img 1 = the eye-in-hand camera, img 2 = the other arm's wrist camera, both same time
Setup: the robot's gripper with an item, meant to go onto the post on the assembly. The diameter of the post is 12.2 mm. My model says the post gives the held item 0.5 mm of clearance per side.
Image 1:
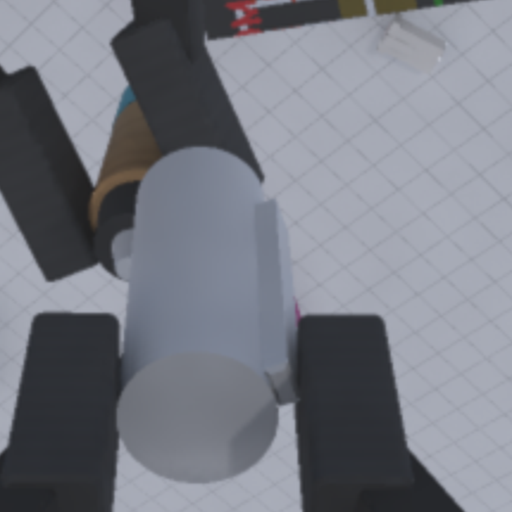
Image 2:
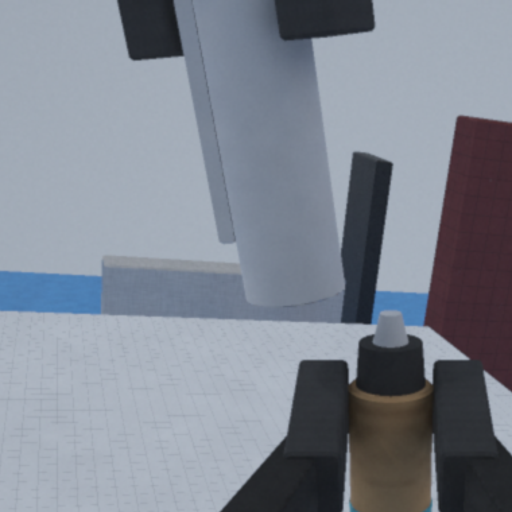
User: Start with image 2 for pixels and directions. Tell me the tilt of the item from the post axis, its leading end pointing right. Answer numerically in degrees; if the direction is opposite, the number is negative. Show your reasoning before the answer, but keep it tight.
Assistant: Leading end at [296, 293]
30 mm back along its center line: [264, 92]
If it were straight, that would be at [287, 90]
The difference has a component of 23.0 px left
At about 6.96 px/mm, that's 23.0 / 6.96 = 3.3 mm
Its tail end leans asin(3.3 / 30) = 6° that way, so its leading end points right
Answer: 6

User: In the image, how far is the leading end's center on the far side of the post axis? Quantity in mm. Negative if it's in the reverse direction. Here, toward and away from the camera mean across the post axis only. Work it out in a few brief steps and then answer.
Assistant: Image 2: leading end at [296, 293], post at [390, 313]
Image 1: leading end at [200, 204], post at [129, 269]
Let g be the gap along the axis, d the offset away from image 2's camera, and s the offset to the right in image 2
s ≈ -15.3 mm
In image 2 it looks 3.1 mm out along the axis: 0.96 g + 0.27 d + 0.01 s = 3.1
In image 1 it looks 6.5 mm across the axis (right is positive): 0.68 d - 0.73 s = 6.5
Solving: g = 5.3 mm, d = -6.9 mm
Answer: -6.9

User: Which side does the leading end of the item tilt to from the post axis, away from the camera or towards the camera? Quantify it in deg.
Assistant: Away, 1 degree

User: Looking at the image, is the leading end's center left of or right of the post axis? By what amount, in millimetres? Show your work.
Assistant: Leading end at [296, 293], post at [390, 313]
Gap along the axis ≈ 5.3 mm
Pushed straight on, it lands at [297, 326]
Its miss has a component of 93.4 px left
Scale that way ≈ 6.1 px/mm
Offset = 93.4 / 6.1 = 15.3 mm
Answer: Left, 15.3 mm

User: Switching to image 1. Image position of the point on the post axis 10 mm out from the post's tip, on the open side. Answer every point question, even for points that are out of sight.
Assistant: [118, 312]

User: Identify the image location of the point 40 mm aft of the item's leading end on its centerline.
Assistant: [197, 387]

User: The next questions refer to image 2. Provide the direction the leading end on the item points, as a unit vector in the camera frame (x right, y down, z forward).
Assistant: [0.11, 0.92, 0.38]

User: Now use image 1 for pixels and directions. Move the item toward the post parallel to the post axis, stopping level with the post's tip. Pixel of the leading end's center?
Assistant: [204, 182]
